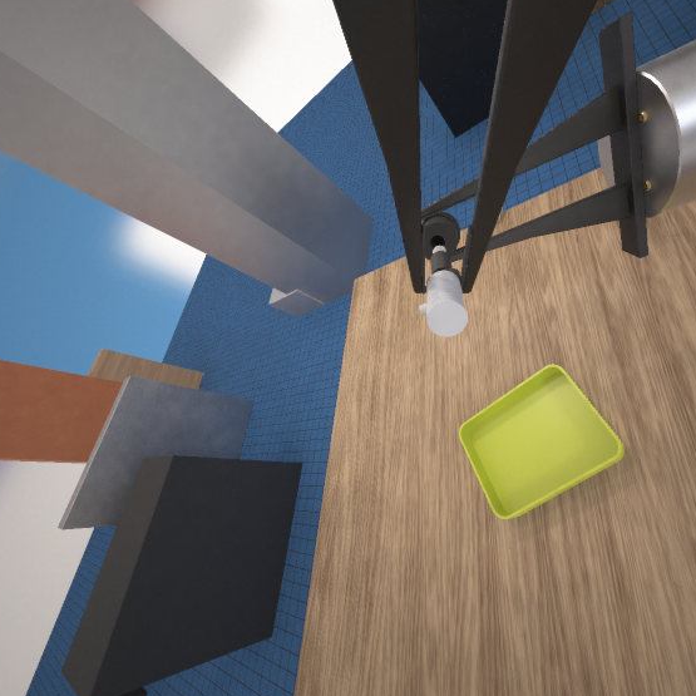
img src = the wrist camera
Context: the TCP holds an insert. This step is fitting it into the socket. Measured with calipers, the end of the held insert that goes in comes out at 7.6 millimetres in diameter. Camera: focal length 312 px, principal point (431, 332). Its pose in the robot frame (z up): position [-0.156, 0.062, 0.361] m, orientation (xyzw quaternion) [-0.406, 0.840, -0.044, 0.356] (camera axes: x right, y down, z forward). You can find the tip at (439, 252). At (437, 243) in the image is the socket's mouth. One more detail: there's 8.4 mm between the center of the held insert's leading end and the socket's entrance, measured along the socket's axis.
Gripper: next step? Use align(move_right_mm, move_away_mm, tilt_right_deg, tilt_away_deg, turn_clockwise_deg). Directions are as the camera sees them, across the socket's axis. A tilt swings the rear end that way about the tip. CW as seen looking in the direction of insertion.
align(-2.2, -2.2, -5, 1, 0)
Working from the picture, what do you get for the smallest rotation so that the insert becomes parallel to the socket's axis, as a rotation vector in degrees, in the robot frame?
[-1, 4, -4]
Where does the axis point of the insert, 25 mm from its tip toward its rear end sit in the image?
(441, 267)
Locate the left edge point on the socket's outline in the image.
(430, 241)
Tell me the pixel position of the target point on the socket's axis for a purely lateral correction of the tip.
(436, 247)
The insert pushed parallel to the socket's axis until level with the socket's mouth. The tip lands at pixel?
(440, 247)
